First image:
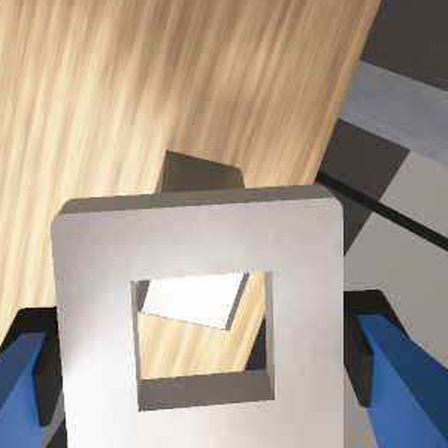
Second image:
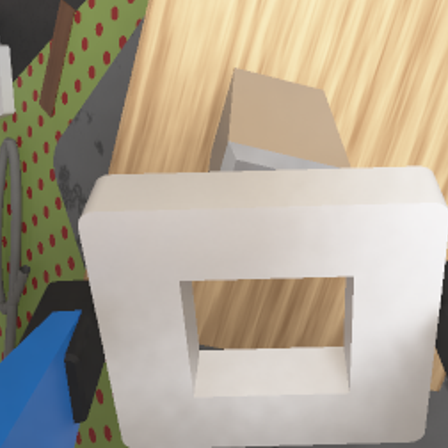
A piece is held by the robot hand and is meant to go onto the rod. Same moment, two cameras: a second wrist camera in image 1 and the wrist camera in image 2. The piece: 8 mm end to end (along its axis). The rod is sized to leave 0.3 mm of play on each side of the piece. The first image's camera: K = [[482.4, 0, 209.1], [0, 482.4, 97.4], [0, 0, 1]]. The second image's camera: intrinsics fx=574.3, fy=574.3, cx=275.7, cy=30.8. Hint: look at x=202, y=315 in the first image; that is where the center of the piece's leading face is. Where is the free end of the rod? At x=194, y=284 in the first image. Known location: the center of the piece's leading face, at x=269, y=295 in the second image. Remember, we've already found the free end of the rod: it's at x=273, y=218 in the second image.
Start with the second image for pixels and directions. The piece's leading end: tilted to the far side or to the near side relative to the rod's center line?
near side

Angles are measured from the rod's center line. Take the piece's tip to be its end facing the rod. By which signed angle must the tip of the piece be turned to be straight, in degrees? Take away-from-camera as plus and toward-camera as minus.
+9°

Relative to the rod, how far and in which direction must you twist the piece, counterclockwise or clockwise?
Twist it 18° clockwise.

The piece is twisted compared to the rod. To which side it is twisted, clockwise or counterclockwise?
Counterclockwise

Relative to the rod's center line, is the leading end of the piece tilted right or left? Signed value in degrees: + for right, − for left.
2

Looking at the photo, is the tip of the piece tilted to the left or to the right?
To the right.

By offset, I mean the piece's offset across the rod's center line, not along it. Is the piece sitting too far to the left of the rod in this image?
Yes

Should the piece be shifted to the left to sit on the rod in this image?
No

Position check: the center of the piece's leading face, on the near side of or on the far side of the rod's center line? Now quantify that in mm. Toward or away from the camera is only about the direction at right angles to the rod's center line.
4.1 mm to the far side

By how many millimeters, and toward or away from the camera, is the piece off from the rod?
4.1 mm away from the camera.

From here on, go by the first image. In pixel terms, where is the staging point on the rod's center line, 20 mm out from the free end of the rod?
x=195, y=359

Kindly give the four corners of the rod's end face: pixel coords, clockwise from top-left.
x=163, y=238, x=248, y=257, x=224, y=328, x=141, y=311

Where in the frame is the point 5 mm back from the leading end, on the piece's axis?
x=203, y=332

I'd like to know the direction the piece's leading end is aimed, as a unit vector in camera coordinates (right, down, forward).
[-0.07, -0.12, 0.99]

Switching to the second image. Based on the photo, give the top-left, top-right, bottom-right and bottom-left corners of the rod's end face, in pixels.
x=236, y=159, x=339, y=183, x=309, y=273, x=209, y=251

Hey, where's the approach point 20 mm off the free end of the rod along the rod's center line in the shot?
x=279, y=298

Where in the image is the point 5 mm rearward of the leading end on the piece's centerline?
x=269, y=323

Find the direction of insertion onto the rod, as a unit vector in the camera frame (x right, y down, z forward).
[-0.04, -0.25, 0.97]

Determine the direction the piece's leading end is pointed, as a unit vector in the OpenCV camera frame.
[-0.01, -0.40, 0.92]

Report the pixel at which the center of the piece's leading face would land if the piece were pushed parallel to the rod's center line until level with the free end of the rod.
x=266, y=239

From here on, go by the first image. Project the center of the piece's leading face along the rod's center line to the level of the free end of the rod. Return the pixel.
x=200, y=267
